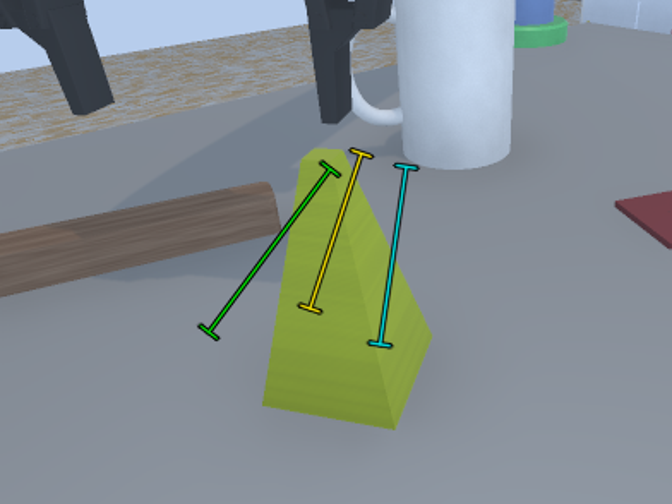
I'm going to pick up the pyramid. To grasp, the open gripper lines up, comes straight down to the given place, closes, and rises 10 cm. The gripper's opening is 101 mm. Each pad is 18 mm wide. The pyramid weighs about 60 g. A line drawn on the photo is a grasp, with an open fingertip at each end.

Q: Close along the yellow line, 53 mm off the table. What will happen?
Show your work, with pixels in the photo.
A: Open fingertips: [310, 308] and [361, 153]
Way in: clear.
The fingers overlap it by 26 mm from their tips.
Width at the pads: 22 mm
Once gripped, the pads press on it about 15° from head-on.
Weight: about 60 g
Center of mass: [345, 313], 0 mm horizontally from the middle of where it's gripped
The pads can hold that.
Answer: It's held firmly, and lifts cleanly.
